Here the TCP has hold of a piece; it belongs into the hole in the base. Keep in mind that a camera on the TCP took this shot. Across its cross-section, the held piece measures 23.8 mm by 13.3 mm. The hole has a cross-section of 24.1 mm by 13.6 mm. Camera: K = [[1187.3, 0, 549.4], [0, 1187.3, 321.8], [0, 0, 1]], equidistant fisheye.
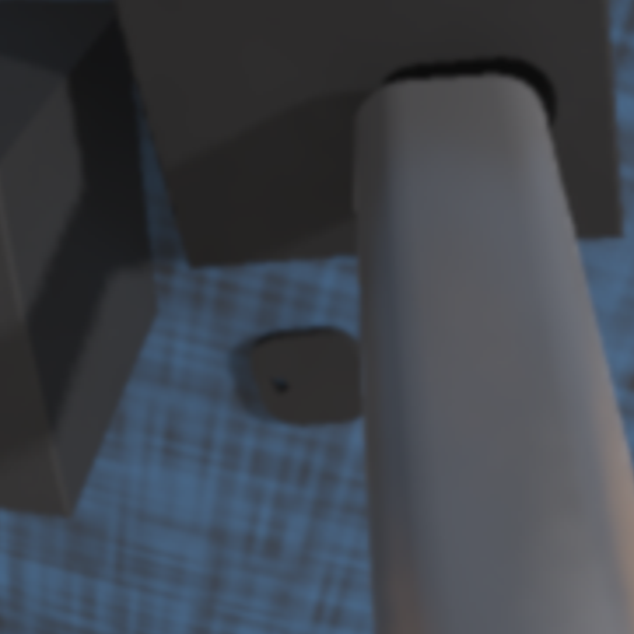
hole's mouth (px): (464, 107)
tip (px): (449, 123)
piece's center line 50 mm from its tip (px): (489, 413)
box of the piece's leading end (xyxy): [355, 76, 541, 169]
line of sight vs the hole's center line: 27 deg
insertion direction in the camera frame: [0.01, -0.60, 0.80]
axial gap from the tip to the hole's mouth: 4.2 mm
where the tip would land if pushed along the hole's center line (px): (452, 108)
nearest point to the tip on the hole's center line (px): (461, 122)

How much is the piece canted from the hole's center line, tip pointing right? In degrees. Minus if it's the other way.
-9

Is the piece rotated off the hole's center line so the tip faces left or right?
left

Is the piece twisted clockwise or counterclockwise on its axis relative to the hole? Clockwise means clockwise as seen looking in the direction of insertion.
clockwise

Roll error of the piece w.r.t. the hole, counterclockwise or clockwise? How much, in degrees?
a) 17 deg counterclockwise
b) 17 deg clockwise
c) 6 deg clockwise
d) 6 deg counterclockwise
c

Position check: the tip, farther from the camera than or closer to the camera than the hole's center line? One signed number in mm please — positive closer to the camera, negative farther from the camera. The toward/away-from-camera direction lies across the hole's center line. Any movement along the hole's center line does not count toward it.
-0.4

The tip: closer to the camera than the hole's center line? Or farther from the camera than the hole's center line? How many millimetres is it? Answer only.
farther, 0.4 mm

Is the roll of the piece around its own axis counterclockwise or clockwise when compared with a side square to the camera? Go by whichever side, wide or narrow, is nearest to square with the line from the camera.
clockwise

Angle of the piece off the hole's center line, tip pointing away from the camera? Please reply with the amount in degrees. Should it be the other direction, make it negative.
-4

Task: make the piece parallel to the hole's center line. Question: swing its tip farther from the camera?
yes
